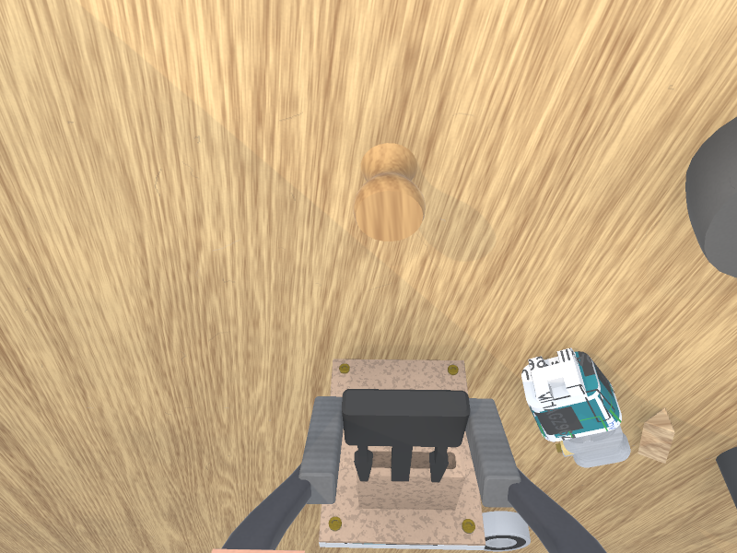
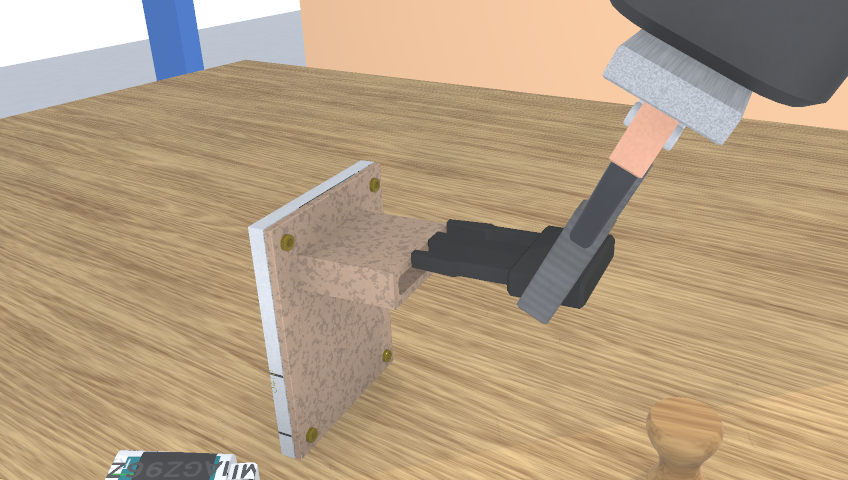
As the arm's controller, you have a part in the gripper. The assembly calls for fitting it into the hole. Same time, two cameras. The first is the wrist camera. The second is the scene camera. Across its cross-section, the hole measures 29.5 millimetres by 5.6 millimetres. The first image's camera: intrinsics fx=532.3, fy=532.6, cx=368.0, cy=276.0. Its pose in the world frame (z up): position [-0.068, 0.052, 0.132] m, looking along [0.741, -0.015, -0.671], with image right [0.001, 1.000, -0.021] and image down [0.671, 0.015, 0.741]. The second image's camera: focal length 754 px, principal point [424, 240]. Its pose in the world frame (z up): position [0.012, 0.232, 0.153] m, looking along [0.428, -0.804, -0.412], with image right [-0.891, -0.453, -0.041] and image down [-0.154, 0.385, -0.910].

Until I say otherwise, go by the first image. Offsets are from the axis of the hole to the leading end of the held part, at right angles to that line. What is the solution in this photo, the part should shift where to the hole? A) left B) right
B
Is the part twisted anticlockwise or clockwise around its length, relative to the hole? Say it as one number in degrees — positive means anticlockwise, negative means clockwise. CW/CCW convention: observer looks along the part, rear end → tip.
0
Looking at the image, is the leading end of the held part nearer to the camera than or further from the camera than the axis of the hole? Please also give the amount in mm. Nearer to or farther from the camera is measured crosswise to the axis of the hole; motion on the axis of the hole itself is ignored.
Nearer, 5.9 mm
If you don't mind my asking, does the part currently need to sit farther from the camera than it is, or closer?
farther
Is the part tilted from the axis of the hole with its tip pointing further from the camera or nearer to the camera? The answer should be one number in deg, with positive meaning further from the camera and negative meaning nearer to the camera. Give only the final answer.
0
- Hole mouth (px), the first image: [410, 459]
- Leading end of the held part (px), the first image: [399, 475]
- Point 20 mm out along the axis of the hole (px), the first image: [413, 432]
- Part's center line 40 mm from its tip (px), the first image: [404, 415]
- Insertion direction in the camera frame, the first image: [0.01, 0.67, 0.74]
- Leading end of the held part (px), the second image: [431, 242]
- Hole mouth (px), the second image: [423, 264]
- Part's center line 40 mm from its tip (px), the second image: [570, 265]
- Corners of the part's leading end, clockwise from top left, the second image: [410, 253], [450, 218], [450, 232], [411, 268]
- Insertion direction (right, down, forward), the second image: [-0.90, -0.15, 0.42]
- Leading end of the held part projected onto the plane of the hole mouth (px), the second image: [428, 241]
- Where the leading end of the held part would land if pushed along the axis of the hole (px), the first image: [399, 476]
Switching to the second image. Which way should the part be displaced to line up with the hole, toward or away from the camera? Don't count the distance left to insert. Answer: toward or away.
toward
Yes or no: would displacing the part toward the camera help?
Yes
